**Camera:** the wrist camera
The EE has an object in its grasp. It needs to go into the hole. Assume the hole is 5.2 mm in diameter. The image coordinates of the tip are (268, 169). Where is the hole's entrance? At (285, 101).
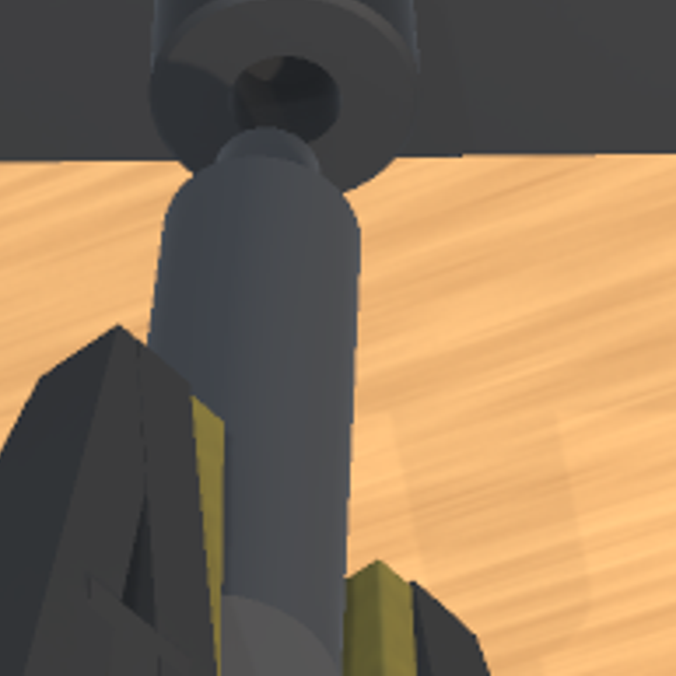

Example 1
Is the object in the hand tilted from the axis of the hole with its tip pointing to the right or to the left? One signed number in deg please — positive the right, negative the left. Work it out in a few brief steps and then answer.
Tip at (268, 169)
20 mm back along its center line: (236, 505)
If it were straight, that would be at (270, 518)
The difference has a component of 33.3 px to the left
At about 26.05 px/mm, that's 33.3 / 26.05 = 1.3 mm
Its tail end leans asin(1.3 / 20) = 4° that way, so its tip points to the right
Answer: 4
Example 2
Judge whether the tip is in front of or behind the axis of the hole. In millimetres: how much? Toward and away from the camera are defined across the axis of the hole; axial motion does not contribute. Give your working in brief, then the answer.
Tip at (268, 169), hole at (285, 101)
Gap along the axis ≈ 3.5 mm
Pushed straight in, it lands at (267, 118)
Its miss has a component of 17.1 px away from the viewer
Scale that way ≈ 17.25 px/mm
Offset = 17.1 / 17.25 = 1.0 mm
Answer: behind, 1.0 mm
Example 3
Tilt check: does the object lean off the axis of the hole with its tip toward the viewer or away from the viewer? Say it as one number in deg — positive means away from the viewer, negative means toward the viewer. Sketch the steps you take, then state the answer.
If it were straight, the object would be seen about 40° from end-on
It's seen about 38° from end-on
Its tail end leans 40 - 38 = 2° toward the viewer, so its tip points away from the viewer
Answer: 2
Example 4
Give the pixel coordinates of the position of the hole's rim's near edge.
(284, 56)
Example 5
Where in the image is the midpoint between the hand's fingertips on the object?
(263, 509)
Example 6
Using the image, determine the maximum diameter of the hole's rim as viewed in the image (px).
112 px
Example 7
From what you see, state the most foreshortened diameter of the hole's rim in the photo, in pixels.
90 px
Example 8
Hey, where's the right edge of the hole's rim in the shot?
(341, 101)
